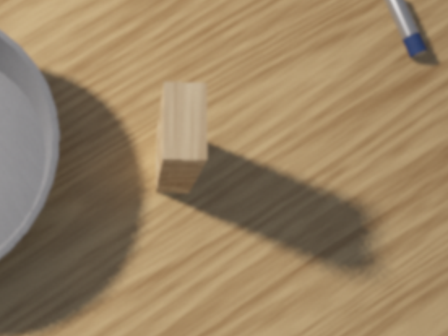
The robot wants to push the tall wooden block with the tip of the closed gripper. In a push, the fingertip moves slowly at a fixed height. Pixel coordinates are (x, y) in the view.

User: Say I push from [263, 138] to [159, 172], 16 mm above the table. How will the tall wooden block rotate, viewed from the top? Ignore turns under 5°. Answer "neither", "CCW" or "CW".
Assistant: CW
